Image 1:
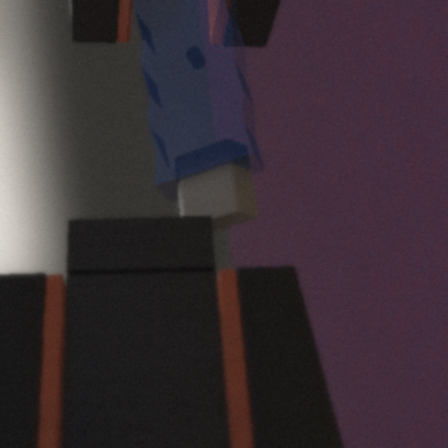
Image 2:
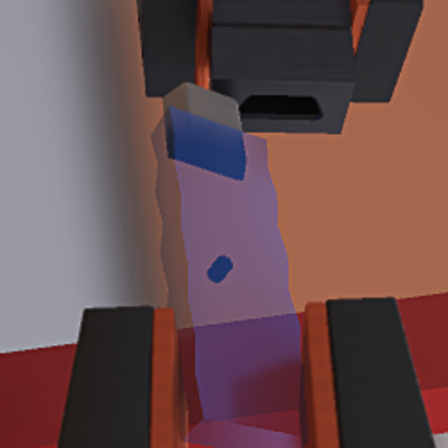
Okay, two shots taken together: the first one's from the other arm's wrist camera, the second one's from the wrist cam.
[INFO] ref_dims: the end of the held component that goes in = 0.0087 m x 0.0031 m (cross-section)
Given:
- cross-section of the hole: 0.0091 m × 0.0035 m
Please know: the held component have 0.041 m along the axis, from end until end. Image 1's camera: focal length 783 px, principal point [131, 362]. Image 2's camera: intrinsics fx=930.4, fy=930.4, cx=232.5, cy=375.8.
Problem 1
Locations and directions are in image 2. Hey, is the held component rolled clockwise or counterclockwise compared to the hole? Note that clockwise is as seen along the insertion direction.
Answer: Clockwise
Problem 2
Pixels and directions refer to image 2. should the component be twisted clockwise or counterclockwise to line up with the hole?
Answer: counterclockwise
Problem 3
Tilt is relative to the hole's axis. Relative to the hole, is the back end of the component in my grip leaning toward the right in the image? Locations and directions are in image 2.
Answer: Yes
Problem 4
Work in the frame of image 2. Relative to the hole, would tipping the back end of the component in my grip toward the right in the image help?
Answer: No
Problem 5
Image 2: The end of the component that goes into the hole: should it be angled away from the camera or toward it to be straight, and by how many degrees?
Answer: Toward the camera, 13°
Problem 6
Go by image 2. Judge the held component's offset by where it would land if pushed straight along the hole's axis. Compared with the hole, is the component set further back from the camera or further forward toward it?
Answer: Further forward
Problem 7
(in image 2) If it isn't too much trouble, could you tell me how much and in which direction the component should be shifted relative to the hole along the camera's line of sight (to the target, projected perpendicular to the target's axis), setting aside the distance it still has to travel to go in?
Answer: 2.8 mm away from the camera
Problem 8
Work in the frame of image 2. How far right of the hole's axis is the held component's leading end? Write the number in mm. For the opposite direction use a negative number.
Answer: -8.0
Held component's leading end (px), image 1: [216, 224]
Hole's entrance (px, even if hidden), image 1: [140, 245]
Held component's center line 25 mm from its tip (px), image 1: [188, 29]
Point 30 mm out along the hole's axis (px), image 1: [135, 58]
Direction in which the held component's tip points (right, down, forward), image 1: [0.10, 0.95, -0.29]
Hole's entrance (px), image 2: [279, 107]
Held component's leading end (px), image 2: [204, 101]
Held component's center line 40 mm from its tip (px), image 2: [247, 433]
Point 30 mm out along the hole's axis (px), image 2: [289, 369]
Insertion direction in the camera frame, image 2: [-0.02, -0.94, 0.34]
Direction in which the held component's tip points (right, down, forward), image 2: [-0.10, -0.84, 0.53]
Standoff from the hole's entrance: 0.9 mm
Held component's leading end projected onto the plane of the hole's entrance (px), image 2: [204, 93]
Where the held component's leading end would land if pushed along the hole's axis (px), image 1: [216, 230]
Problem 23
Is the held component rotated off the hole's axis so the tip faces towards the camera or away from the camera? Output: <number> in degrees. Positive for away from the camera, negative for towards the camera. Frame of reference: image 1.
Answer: 13
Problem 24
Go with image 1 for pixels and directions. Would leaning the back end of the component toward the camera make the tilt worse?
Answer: Yes
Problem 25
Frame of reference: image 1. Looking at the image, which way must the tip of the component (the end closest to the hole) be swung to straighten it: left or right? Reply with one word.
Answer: left
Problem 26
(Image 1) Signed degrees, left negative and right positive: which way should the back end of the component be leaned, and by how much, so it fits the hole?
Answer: +4°
